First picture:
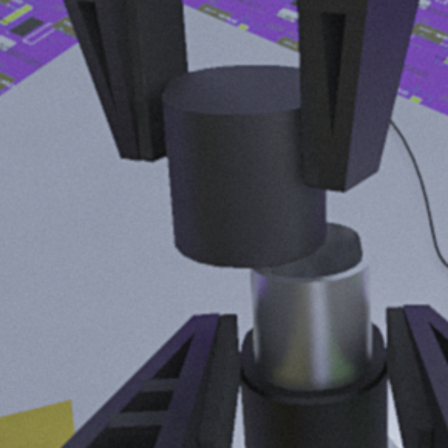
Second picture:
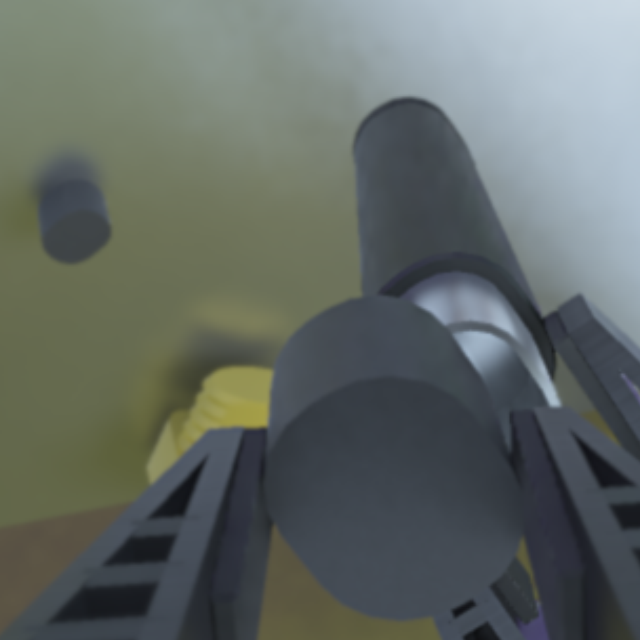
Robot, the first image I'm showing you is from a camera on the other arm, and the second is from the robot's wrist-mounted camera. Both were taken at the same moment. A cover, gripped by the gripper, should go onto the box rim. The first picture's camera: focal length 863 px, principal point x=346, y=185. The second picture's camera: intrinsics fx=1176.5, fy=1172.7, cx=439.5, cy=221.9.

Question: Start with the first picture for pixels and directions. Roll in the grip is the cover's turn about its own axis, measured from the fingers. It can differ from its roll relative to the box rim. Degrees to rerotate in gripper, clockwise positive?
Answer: +30°
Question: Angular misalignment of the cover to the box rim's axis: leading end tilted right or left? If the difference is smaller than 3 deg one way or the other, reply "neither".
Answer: neither
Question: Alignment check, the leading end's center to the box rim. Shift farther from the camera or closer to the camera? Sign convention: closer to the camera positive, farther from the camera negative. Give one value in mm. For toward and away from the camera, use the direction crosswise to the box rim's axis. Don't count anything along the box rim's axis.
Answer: 7.1
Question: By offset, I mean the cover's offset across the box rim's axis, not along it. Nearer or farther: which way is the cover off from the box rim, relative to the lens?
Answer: Farther
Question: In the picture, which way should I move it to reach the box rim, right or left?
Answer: right
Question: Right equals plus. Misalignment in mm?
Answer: -8.1 mm
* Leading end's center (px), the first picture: x=252, y=228
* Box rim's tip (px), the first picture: x=309, y=247
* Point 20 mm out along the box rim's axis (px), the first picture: x=304, y=112
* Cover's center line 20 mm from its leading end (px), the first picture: x=246, y=99
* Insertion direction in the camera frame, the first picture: [0.02, 0.94, 0.35]
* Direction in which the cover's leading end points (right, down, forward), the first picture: [0.00, 0.93, 0.36]
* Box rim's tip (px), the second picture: x=476, y=407
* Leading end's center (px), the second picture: x=383, y=403
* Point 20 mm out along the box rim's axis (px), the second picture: x=498, y=495
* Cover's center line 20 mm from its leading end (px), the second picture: x=395, y=493
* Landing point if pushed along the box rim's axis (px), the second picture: x=383, y=402
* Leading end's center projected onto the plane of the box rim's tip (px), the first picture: x=252, y=231
